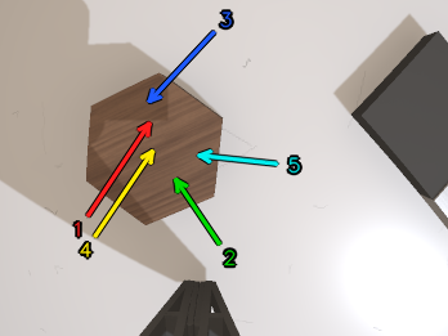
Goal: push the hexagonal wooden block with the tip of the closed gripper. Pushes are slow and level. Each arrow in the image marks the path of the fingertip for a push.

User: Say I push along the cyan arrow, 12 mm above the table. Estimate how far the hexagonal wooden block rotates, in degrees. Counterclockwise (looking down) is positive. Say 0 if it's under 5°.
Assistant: 0
